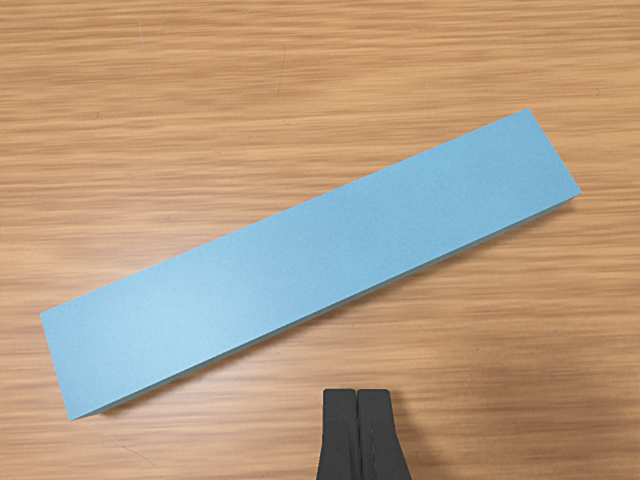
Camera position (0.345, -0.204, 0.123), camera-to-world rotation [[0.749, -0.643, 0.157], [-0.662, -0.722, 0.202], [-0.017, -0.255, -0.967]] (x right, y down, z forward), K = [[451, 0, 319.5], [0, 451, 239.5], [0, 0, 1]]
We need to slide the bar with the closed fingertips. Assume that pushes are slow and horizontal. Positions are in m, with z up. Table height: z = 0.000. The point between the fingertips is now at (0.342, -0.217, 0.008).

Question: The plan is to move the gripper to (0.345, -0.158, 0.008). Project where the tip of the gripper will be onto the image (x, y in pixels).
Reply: (211, 223)

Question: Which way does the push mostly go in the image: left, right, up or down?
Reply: up

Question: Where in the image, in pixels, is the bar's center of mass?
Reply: (318, 257)

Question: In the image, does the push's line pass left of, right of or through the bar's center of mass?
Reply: Left of it

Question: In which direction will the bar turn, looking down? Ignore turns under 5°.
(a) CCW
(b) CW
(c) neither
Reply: b

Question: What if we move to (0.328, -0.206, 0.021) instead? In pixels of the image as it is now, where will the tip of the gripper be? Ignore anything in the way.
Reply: (273, 419)

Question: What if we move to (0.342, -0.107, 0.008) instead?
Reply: (96, 102)
